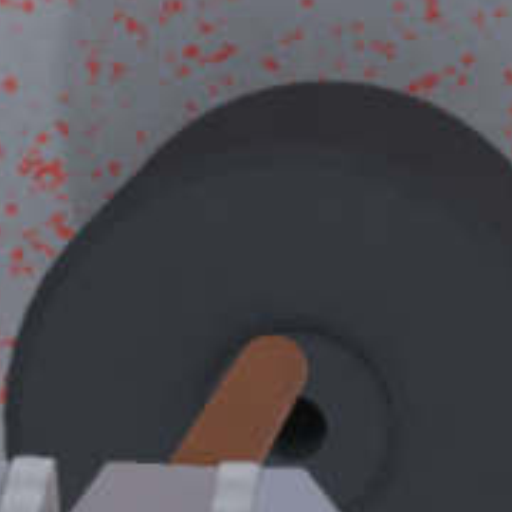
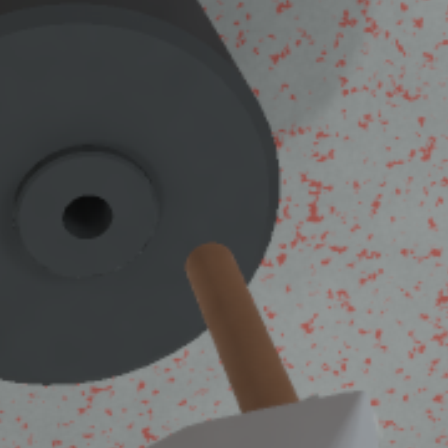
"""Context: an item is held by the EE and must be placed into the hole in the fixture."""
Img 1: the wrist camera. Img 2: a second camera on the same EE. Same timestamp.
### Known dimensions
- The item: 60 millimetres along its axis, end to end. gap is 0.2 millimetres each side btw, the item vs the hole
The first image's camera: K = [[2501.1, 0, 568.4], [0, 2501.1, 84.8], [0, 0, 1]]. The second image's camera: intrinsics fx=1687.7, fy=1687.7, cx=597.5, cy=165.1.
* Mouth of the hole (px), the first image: (293, 428)
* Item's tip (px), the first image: (272, 368)
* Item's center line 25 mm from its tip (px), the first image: (205, 481)
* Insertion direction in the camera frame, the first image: [-0.01, -0.13, 0.99]
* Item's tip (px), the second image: (210, 265)
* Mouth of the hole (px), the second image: (87, 217)
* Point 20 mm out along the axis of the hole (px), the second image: (115, 309)
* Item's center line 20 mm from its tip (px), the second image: (252, 364)
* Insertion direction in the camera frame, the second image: [-0.38, -0.38, 0.84]
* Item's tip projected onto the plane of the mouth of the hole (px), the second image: (175, 183)
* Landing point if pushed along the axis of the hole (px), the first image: (299, 304)
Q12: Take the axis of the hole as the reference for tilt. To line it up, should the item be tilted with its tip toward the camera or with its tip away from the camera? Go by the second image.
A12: Tilt it 2° with its tip toward the camera.
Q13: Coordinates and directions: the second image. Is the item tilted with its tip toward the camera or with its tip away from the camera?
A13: It's tilted 2° with its tip away from the camera.
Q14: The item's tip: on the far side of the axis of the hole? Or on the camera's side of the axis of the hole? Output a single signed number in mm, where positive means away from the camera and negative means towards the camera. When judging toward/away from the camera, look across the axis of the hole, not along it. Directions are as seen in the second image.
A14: -0.3
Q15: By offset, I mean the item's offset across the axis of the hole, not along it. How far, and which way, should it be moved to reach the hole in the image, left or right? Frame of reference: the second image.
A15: 9.1 mm left
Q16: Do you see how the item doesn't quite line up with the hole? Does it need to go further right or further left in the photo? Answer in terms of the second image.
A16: It needs to go further left.
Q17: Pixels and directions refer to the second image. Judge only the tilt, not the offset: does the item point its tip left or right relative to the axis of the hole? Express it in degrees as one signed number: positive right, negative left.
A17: 0
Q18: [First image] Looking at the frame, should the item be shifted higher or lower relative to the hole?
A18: Lower
